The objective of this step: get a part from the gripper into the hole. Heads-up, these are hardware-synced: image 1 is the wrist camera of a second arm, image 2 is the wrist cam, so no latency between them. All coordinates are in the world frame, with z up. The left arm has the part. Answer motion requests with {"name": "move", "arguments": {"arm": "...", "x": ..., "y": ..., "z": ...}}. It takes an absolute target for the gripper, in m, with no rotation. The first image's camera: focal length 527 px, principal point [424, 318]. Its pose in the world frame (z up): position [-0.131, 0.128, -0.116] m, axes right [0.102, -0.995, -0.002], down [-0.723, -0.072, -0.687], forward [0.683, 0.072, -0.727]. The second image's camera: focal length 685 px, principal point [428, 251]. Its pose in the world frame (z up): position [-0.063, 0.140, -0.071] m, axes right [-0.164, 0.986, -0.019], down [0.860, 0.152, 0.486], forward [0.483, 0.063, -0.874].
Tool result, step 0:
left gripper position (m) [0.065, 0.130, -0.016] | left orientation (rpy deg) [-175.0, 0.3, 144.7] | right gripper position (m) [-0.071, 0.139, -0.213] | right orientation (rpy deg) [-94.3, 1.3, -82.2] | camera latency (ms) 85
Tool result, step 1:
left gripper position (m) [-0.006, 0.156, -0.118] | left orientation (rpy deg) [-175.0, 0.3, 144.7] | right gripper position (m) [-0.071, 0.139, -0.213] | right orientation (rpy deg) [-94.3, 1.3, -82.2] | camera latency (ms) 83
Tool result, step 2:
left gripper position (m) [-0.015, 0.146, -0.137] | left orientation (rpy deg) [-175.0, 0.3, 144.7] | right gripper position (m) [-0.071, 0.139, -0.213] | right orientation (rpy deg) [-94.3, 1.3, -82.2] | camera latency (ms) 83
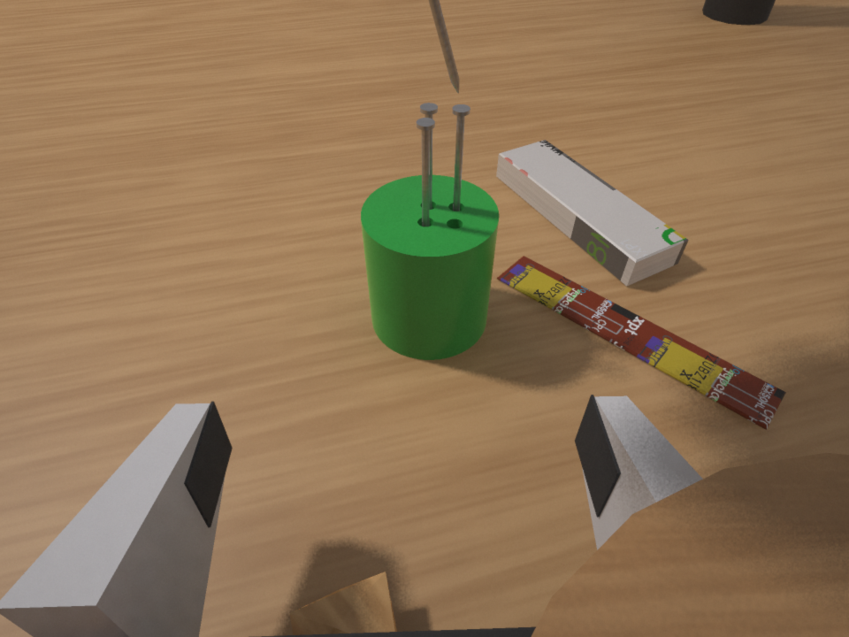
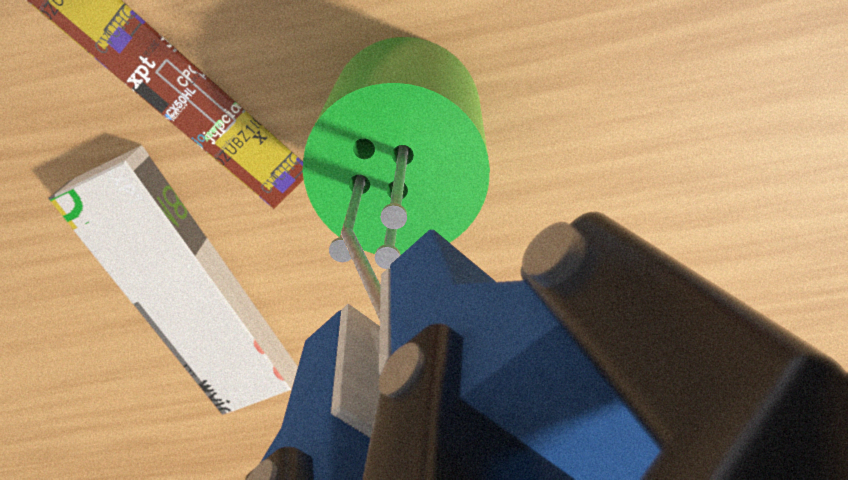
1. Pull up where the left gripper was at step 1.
[-0.006, 0.156, -0.118]
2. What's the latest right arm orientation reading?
[-94.3, 1.3, -82.2]
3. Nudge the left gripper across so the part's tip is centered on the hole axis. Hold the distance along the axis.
{"name": "move", "arguments": {"arm": "left", "x": -0.014, "y": 0.145, "z": -0.137}}
